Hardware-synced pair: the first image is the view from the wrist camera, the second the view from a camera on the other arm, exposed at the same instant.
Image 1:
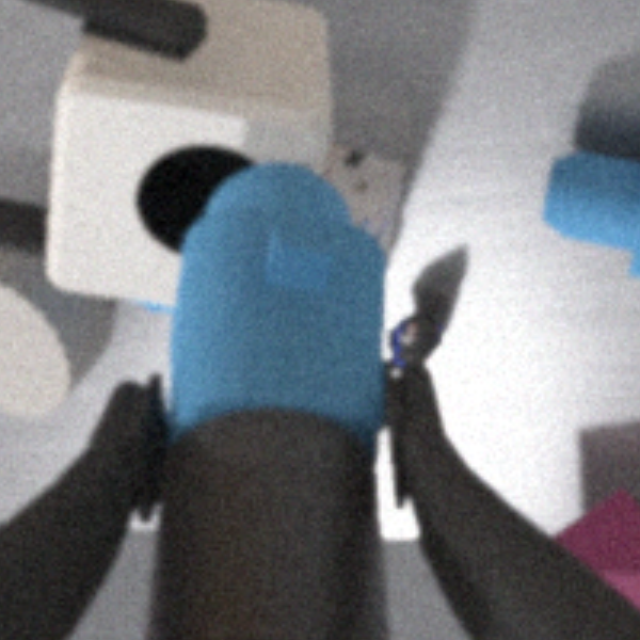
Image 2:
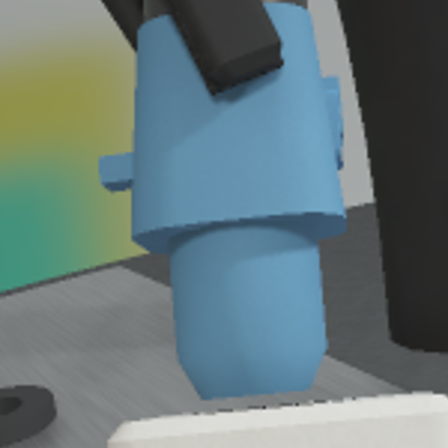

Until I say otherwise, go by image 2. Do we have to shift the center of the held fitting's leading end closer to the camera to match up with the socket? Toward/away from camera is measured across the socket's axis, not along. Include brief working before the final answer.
Image 2: tip at (256, 395), socket at (273, 406)
Image 1: tip at (279, 205), socket at (205, 204)
Let g be the gap along the axis, d the offset away from image 2's camera, and s the offset to the right in image 2
s ≈ -2.2 mm
In image 2 it looks 1.9 mm out along the axis: 1.0 g + 0.01 d = 1.9
In image 1 it looks 10.7 mm across the axis (right is positive): 1.0 d + 0.04 s = 10.7
Solving: g = 1.8 mm, d = 10.8 mm
Answer: yes
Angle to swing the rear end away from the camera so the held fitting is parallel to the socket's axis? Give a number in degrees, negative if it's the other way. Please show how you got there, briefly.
Tip at (256, 395)
30 mm back along its center line: (238, 185)
If it were straight, that would be at (238, 185)
The difference has a component of 0.3 px closer to the camera
At about 1.49 px/mm, that's 0.3 / 1.49 = 0.2 mm
Its rear end leans asin(0.2 / 30) = 0° that way
Answer: 0
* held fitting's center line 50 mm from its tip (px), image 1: (271, 462)
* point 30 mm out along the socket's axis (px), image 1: (190, 339)
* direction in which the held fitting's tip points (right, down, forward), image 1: [-0.02, -0.68, 0.74]
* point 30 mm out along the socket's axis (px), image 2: (254, 179)
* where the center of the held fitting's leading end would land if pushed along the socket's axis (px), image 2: (257, 407)
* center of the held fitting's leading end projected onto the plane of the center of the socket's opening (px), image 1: (279, 198)
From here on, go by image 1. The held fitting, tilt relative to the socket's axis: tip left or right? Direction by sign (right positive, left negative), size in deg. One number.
0
